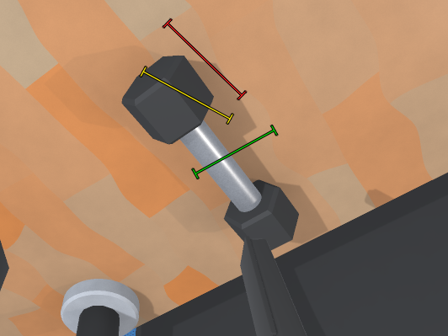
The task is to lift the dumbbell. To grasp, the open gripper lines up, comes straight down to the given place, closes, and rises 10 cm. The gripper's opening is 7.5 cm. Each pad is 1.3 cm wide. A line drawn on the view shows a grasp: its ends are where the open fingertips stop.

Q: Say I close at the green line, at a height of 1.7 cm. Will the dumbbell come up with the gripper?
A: Yes.
